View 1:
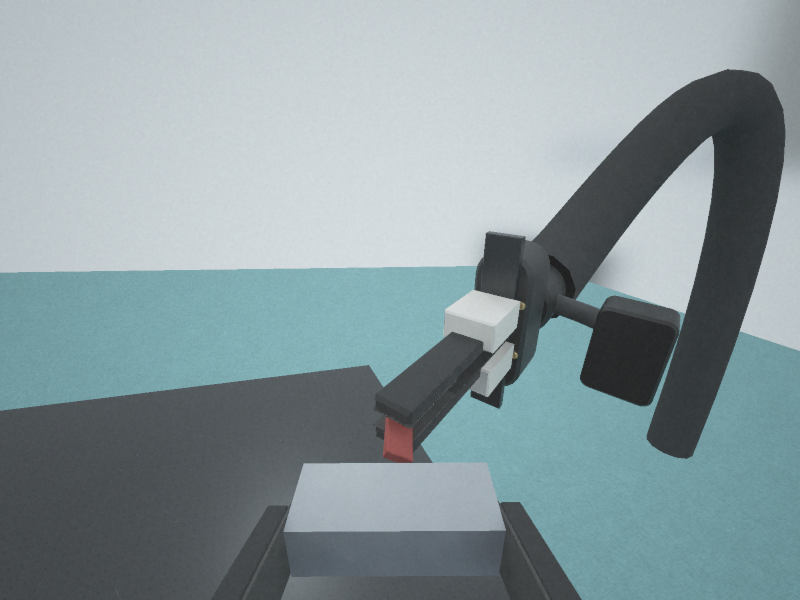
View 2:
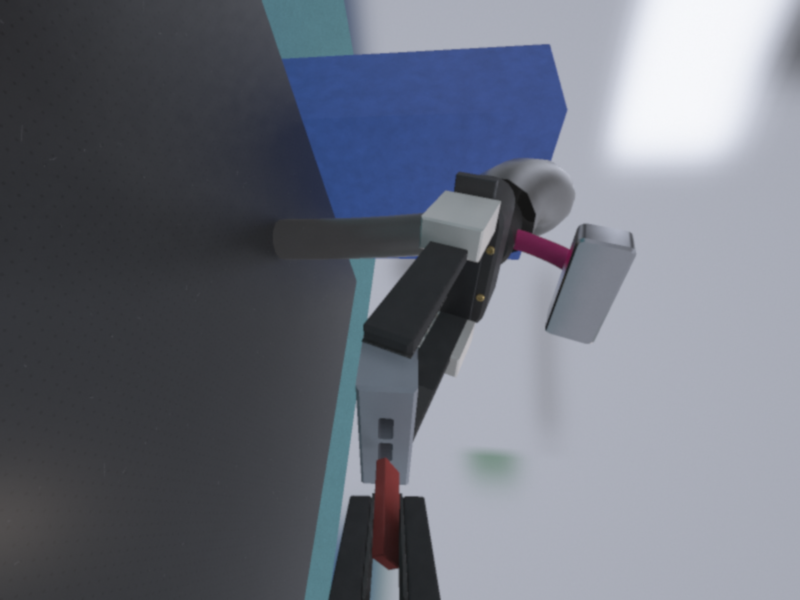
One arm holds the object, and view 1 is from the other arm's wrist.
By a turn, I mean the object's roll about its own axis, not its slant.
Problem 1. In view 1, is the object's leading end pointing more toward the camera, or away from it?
toward
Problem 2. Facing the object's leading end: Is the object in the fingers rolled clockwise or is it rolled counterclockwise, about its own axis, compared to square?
clockwise
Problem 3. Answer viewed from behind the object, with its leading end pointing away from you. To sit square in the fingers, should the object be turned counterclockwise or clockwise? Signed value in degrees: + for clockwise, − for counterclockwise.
27
